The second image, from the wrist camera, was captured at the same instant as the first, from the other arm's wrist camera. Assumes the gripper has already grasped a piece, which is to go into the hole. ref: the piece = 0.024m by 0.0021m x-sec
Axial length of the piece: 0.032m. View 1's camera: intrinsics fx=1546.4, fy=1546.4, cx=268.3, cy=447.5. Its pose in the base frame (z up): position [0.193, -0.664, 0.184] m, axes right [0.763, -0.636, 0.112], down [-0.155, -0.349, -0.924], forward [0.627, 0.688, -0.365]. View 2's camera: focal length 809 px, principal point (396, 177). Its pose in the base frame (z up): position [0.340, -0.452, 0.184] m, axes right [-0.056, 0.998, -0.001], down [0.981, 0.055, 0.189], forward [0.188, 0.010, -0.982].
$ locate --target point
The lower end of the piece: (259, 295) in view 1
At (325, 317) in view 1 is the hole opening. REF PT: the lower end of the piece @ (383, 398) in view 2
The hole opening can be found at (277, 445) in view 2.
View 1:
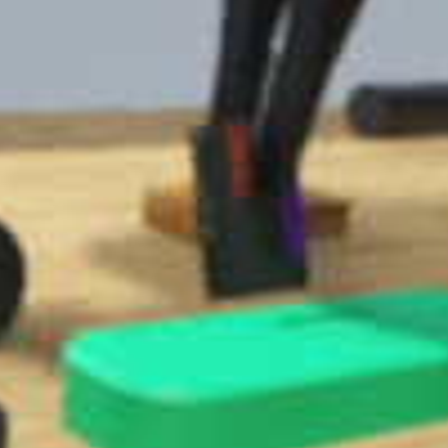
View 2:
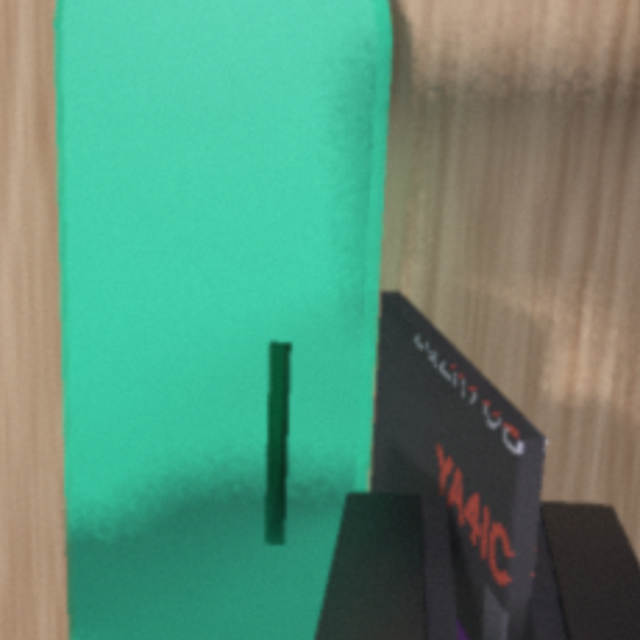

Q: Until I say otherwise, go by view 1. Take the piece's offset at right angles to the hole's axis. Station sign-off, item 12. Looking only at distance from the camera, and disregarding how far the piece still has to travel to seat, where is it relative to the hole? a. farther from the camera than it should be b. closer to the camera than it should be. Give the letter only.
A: a
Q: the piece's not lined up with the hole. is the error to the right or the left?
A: to the left
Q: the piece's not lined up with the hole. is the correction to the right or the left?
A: to the right
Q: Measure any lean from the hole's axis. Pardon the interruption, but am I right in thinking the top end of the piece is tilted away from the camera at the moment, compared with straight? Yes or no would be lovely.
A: Yes
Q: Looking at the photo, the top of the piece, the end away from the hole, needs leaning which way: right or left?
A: right
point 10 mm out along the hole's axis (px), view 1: (332, 265)
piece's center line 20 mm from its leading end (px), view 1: (248, 189)
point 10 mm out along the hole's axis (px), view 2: (262, 498)
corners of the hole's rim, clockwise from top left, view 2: (269, 341), (291, 342), (285, 545), (263, 544)
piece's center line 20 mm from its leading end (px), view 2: (454, 503)
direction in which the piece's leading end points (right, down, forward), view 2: [-0.31, -0.18, 0.93]
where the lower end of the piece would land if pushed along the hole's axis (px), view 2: (383, 391)
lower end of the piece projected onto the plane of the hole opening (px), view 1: (258, 303)
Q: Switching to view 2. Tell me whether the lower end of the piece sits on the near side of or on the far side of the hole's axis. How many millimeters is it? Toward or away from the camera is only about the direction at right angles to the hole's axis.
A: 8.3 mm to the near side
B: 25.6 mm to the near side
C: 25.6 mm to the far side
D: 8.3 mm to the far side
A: A
